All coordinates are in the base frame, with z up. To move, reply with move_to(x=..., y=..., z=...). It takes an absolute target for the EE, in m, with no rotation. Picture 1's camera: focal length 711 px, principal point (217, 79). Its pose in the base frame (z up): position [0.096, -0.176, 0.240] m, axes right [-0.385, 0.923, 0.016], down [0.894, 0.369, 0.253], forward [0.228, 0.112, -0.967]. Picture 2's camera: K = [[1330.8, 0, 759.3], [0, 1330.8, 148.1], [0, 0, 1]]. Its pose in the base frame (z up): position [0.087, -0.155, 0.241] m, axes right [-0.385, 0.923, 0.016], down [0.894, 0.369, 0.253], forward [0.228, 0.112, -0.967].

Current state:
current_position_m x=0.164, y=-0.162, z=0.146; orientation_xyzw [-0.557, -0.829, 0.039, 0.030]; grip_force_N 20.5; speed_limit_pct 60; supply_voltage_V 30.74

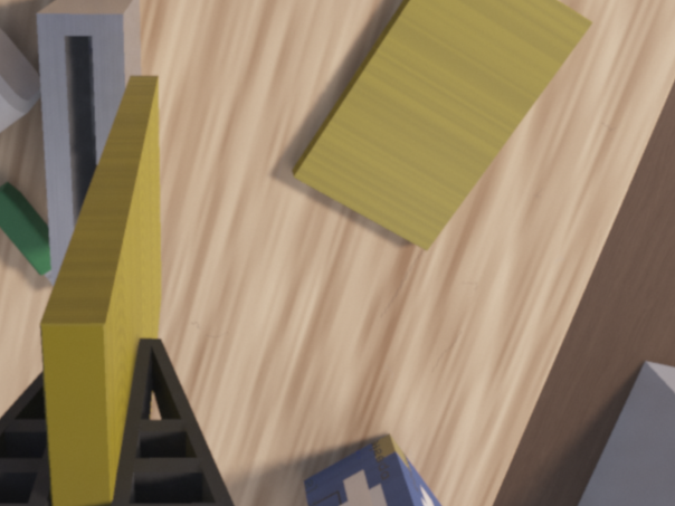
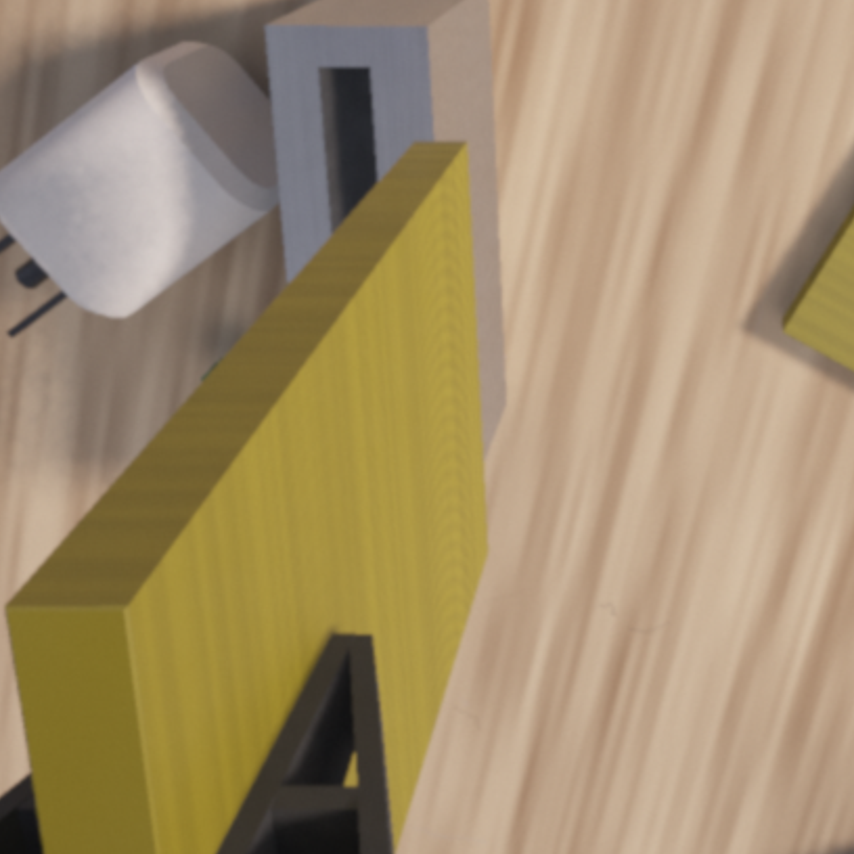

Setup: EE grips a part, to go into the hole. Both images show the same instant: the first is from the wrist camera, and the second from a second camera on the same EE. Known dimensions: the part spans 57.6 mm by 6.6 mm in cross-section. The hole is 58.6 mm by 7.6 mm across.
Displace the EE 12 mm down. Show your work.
Now at x=0.164, y=-0.162, z=0.146
Move by x=0.000, y=0.000, z=-0.012
x: 0.164 + 0.000 = 0.164
y: -0.162 + 0.000 = -0.162
z: 0.146 - 0.012 = 0.134
Answer: move_to(x=0.164, y=-0.162, z=0.134)
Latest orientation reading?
[-0.557, -0.829, 0.039, 0.030]
